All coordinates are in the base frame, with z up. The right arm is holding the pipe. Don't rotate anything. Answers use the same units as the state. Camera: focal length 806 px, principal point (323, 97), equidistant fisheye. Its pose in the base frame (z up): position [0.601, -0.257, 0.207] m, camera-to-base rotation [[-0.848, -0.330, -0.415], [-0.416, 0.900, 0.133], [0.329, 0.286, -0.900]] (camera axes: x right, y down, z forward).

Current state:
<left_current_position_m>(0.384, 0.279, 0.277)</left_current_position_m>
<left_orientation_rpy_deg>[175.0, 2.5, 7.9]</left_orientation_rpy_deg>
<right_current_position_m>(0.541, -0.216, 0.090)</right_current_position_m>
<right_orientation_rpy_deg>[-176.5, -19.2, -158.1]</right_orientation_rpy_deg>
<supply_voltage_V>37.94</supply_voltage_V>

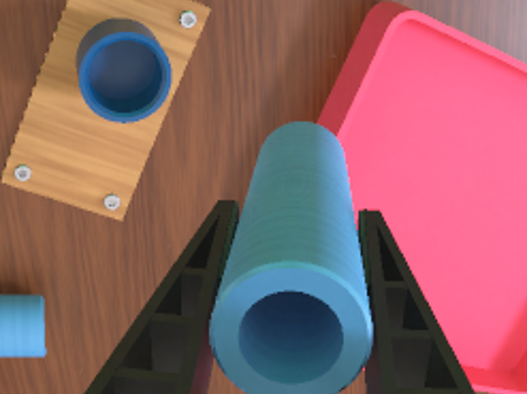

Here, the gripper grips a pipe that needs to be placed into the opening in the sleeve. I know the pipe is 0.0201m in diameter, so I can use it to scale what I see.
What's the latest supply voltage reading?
37.94 V
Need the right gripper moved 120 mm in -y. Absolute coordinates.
(0.541, -0.336, 0.090)
